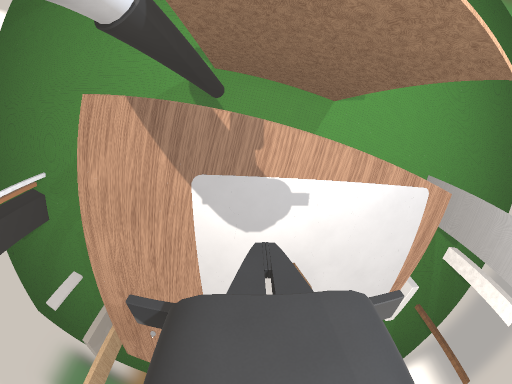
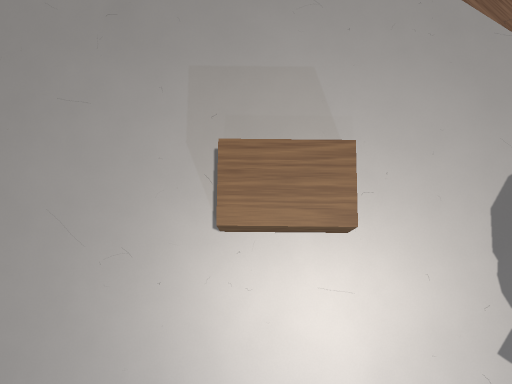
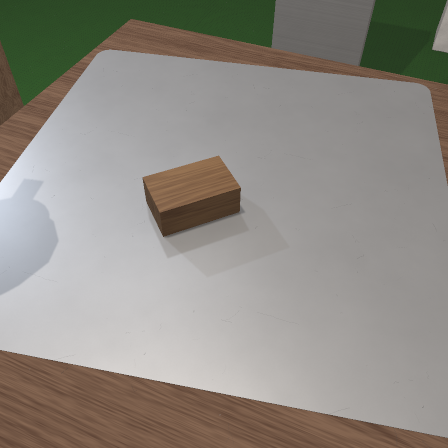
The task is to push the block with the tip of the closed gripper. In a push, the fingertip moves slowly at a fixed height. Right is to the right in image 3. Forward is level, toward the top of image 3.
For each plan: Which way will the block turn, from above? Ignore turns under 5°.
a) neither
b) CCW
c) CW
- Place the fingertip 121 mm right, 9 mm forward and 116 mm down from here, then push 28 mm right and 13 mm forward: a
